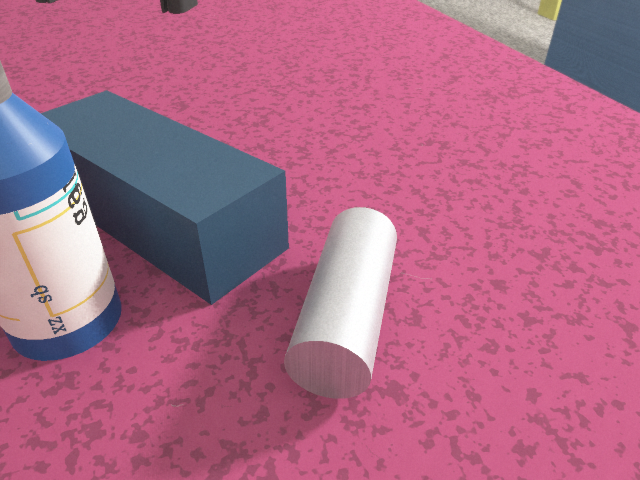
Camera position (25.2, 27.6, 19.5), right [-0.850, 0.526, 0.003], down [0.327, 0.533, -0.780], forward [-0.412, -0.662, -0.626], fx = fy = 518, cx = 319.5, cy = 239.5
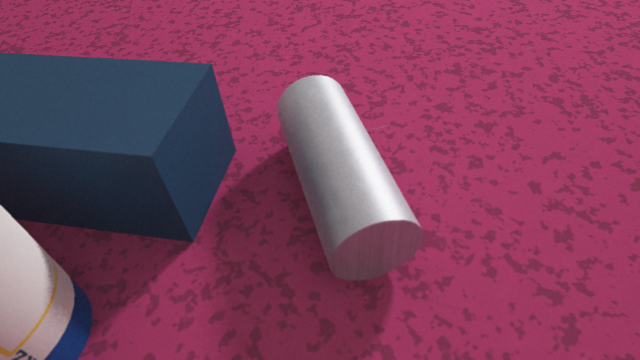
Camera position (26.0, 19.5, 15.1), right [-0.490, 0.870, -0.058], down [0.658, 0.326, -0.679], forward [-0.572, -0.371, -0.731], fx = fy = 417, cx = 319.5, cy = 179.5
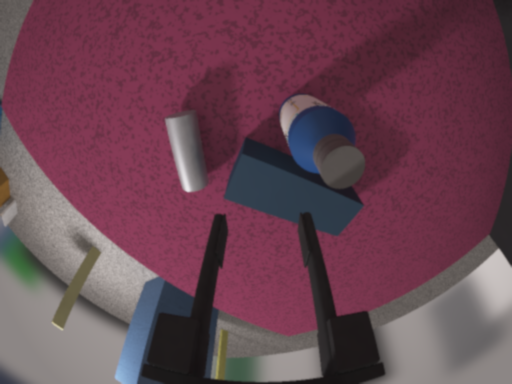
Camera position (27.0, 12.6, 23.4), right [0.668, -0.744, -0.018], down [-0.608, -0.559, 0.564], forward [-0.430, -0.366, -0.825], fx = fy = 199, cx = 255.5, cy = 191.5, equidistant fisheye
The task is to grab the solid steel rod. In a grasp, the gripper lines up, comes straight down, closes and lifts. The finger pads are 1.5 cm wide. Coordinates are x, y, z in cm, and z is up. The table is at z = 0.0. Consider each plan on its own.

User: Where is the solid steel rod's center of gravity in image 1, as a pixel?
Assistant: (347, 293)

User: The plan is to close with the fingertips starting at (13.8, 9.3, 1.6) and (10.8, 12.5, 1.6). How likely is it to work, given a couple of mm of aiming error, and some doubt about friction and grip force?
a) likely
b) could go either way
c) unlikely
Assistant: b

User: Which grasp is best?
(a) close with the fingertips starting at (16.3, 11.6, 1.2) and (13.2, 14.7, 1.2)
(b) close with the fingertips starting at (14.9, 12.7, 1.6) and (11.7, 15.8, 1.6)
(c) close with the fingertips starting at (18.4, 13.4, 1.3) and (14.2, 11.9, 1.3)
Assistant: (a)

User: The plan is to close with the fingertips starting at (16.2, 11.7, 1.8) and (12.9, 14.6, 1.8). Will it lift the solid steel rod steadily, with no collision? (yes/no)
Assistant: yes
